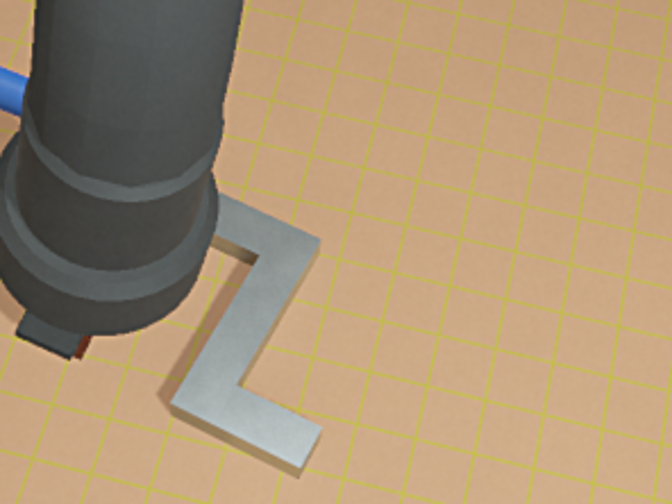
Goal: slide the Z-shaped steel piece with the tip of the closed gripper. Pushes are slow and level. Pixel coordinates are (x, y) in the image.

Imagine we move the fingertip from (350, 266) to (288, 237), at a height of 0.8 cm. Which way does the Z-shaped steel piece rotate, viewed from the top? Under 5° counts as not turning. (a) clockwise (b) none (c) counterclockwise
c
